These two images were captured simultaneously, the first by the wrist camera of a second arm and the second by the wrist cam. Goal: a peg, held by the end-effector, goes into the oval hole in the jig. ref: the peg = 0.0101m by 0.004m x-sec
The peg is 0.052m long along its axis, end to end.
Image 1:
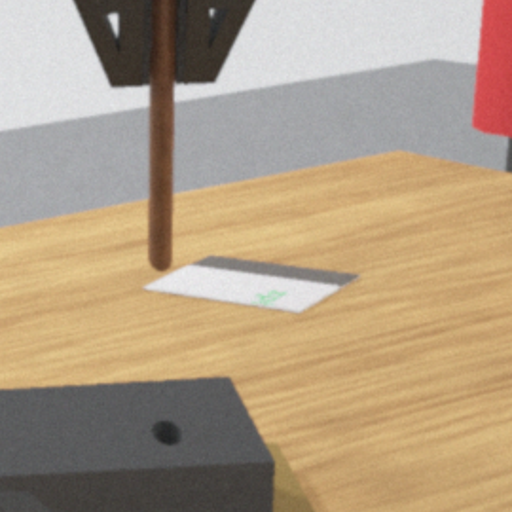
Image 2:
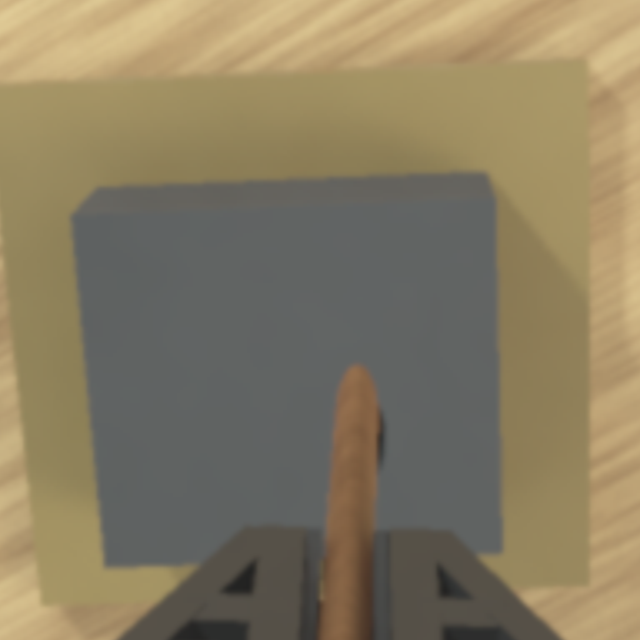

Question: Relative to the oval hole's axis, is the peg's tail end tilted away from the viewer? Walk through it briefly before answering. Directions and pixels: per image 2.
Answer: If it were straight, the peg would be seen about 16° from end-on
It's seen about 23° from end-on
Its tail end leans 23 - 16 = 7° away from the viewer, so its leading end points toward the viewer
Answer: Yes
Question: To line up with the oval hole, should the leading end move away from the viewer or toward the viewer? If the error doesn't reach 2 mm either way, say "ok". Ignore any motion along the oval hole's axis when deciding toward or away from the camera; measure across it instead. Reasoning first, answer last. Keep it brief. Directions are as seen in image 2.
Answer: Image 2: leading end at (356, 413), oval hole at (363, 436)
Image 1: leading end at (160, 260), oval hole at (167, 432)
Let g be the gap along the axis, d the offset away from image 2's camera, and s the offset to the right in image 2
s ≈ -0.8 mm
In image 2 it looks -2.2 mm out along the axis: 0.29 g + 0.96 d + 0.01 s = -2.2
In image 1 it looks 29.4 mm out along the axis: 0.92 g - 0.38 d + 0.02 s = 29.4
Solving: g = 27.6 mm, d = -10.6 mm
Answer: Away
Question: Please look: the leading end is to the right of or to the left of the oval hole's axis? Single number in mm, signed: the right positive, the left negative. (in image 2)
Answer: -0.8
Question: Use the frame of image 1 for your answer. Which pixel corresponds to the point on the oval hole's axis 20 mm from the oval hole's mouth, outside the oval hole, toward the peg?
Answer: (167, 321)
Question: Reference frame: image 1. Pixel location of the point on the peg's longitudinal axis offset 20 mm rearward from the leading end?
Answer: (161, 147)
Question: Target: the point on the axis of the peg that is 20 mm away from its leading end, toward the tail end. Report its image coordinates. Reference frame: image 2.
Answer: (352, 506)
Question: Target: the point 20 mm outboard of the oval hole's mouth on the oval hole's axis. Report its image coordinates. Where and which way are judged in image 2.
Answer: (360, 493)
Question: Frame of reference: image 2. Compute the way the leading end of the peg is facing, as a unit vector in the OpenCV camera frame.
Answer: [0.01, -0.44, 0.90]
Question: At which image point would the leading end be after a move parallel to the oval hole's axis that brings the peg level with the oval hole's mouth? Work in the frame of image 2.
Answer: (360, 344)
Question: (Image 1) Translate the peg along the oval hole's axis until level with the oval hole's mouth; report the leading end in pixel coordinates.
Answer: (159, 410)
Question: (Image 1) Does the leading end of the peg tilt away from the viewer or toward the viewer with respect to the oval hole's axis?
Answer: Away
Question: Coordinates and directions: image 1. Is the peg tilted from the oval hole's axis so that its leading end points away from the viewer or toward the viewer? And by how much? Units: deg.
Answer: 7° away
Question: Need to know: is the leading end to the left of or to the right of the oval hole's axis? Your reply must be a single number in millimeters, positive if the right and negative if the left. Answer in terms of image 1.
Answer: -1.3
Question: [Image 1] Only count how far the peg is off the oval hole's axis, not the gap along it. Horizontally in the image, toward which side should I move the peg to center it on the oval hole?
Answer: The right.
